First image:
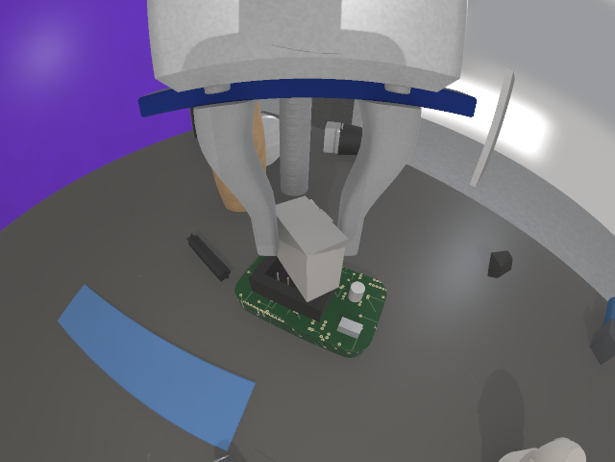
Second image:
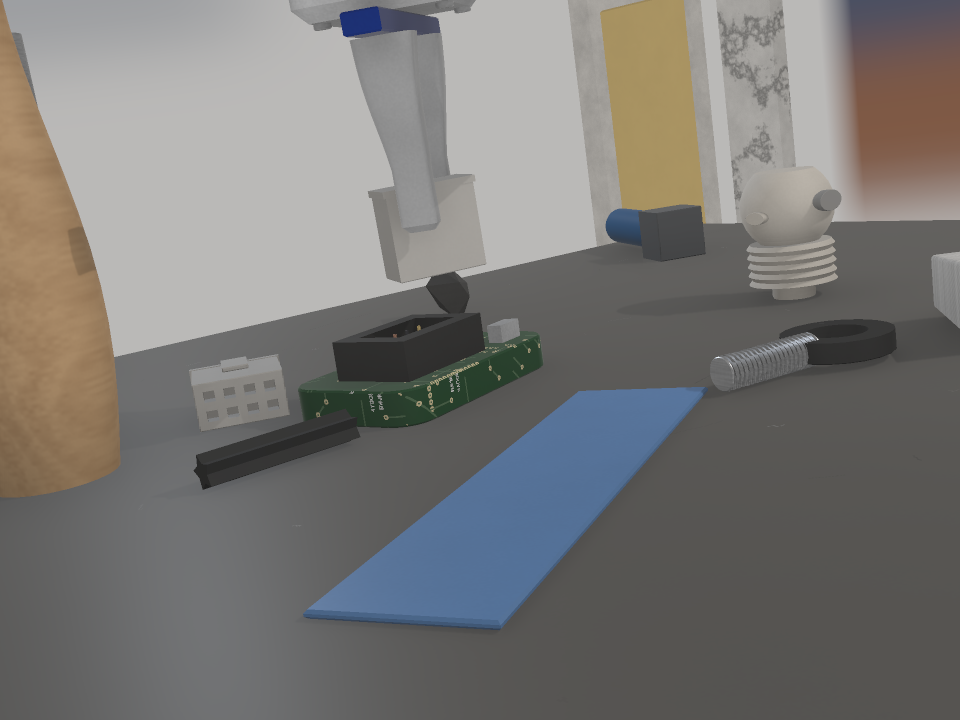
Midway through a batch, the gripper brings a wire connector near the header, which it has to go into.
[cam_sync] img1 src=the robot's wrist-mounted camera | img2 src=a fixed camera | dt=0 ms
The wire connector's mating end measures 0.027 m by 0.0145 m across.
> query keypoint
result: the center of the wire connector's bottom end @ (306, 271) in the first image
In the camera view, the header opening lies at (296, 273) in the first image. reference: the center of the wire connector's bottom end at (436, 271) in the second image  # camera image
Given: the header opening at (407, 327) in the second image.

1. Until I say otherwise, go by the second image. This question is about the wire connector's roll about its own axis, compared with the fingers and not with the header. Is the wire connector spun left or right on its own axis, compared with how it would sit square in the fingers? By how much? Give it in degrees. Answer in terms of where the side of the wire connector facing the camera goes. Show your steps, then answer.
Across its bottom, its midline runs from (393, 281) to (477, 262)
Square in the fingers, that would run from (392, 278) to (480, 265)
So it's rolled about 29° right
So: 29 degrees right

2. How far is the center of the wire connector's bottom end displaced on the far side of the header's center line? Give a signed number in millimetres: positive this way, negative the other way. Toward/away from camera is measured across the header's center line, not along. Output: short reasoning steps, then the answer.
The second image: bottom at (436, 271), header at (407, 327)
The first image: bottom at (306, 271), header at (296, 273)
Let g be the gap along the axis, d the offset away from the second image's camera, and s the offset to the right in the second image
s ≈ 10.9 mm
In the second image it looks 15.1 mm out along the axis: 0.99 g + 0.16 d = 15.1
In the first image it looks 4.2 mm across the axis (right is positive): 0.98 d + 0.18 s = 4.2
Solving: g = 14.9 mm, d = 2.3 mm
So: 2.3

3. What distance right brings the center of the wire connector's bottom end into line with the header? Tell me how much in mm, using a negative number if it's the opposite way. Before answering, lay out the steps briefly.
Bottom at (436, 271), header at (407, 327)
Gap along the axis ≈ 15.0 mm
Pushed straight in, it lands at (443, 320)
Its miss has a component of 36.2 px right
Scale that way ≈ 3.33 px/mm
Offset = 36.2 / 3.33 = 10.9 mm
So: -10.9

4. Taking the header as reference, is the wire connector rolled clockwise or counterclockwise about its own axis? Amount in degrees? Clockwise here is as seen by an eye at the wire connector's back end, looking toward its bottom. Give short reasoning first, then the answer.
Across its bottom, its midline runs from (393, 281) to (477, 262)
Matched to the header, that would run from (409, 282) to (461, 262)
So it's rolled about 35° clockwise
So: 35 degrees clockwise
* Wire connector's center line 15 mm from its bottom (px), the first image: (306, 246)
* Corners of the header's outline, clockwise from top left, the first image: (279, 253), (328, 273), (315, 296), (264, 273)
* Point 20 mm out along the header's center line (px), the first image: (296, 245)
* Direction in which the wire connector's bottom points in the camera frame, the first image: [0.00, 0.75, 0.66]
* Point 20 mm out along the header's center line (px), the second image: (397, 261)
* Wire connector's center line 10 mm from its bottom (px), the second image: (430, 238)
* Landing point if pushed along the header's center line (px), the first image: (305, 291)
